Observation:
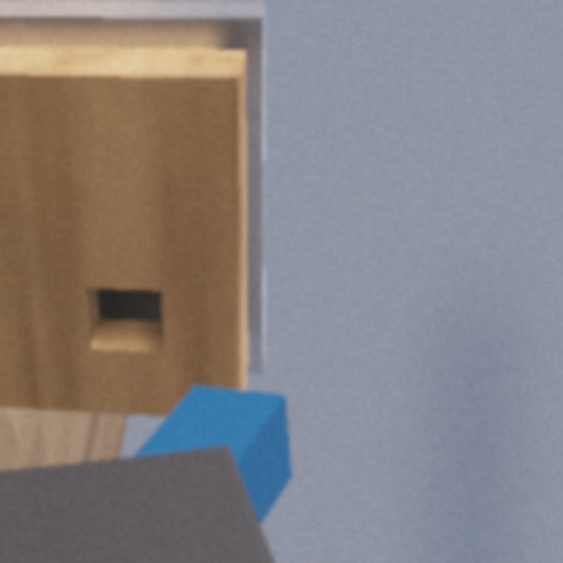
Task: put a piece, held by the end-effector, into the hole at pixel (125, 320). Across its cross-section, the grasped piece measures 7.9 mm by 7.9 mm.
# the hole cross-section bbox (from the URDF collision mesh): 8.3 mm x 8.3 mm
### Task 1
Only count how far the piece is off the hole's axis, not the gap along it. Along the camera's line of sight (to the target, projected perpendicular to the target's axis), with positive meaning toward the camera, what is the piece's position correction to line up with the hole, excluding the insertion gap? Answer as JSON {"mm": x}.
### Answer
{"mm": -15}
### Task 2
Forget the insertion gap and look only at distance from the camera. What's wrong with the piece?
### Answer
Too close to the camera.
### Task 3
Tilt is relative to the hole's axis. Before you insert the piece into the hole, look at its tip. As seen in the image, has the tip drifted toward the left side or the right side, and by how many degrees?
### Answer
The right side, 19 degrees
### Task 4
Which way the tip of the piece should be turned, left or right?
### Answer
It should be turned to the left.
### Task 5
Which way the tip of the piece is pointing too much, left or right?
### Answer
It points too much to the right.
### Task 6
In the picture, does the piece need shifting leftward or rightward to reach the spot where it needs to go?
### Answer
It needs shifting leftward.
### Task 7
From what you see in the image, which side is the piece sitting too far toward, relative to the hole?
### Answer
The right
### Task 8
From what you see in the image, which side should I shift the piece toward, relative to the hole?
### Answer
The left
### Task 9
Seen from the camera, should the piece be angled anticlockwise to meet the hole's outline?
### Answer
No
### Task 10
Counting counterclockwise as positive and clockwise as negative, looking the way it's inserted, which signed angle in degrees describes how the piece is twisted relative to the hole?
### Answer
7°
